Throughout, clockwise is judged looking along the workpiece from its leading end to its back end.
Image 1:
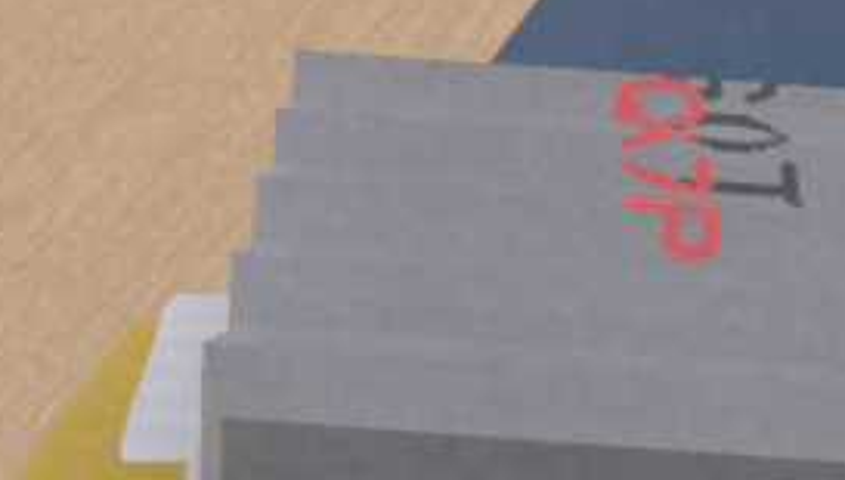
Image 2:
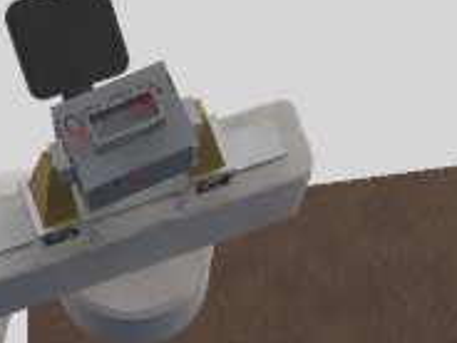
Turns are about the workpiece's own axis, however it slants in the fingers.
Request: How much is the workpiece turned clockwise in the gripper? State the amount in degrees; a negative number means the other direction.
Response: -4

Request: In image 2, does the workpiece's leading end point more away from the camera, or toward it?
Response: toward

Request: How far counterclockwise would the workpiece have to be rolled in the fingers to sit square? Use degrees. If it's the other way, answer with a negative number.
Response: -4
